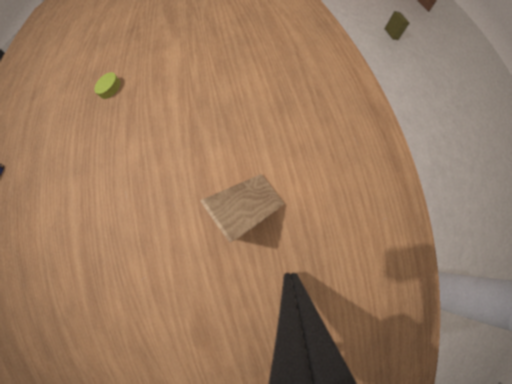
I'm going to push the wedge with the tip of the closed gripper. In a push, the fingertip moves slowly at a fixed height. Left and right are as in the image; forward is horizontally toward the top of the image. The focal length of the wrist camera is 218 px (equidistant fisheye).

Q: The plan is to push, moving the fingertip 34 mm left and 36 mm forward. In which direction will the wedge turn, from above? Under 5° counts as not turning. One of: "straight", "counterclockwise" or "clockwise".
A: clockwise

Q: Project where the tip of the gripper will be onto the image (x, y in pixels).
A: (243, 226)

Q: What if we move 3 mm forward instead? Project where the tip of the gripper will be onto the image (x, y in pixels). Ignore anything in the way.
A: (290, 270)

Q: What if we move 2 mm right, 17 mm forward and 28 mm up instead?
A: (301, 255)

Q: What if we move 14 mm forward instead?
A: (290, 256)
